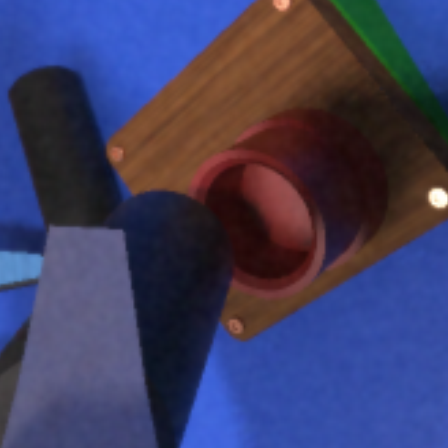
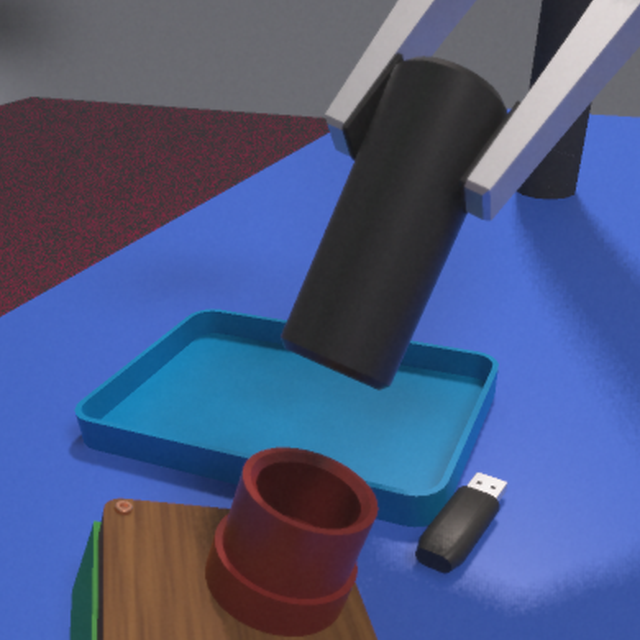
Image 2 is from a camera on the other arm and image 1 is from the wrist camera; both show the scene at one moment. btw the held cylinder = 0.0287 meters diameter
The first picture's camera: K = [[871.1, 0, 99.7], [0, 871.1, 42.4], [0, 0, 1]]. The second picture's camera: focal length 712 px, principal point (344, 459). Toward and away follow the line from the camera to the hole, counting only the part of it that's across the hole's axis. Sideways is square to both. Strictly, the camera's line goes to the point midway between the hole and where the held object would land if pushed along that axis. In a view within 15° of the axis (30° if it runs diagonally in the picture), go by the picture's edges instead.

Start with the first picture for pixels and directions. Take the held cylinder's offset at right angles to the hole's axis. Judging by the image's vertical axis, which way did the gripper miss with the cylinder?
Up
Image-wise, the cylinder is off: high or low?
High
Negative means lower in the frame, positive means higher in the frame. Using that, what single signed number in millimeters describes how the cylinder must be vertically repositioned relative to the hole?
-5.1 mm
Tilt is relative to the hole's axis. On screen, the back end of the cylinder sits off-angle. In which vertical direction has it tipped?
Down
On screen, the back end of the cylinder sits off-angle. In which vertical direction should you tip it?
Up
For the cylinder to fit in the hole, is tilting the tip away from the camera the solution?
No
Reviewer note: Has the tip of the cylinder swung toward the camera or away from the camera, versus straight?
The tip has swung 20° away from the camera.
